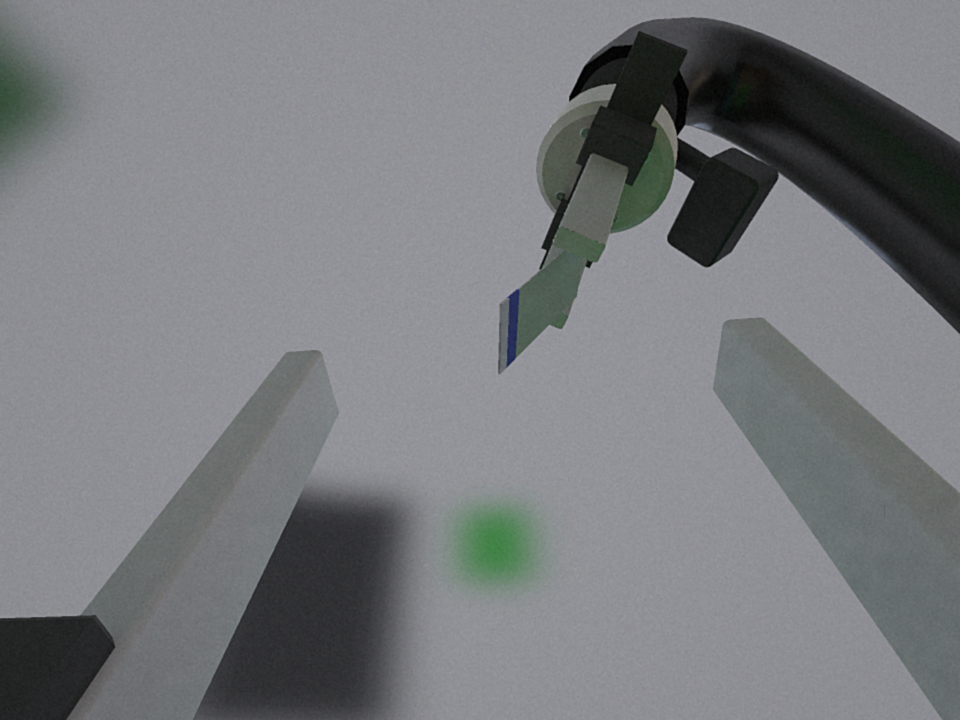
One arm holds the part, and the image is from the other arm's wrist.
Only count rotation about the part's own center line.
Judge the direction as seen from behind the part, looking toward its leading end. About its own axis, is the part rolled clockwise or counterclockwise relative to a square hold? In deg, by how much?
17° clockwise
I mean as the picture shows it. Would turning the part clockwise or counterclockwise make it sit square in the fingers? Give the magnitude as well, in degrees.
17° clockwise
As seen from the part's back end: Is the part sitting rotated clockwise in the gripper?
yes
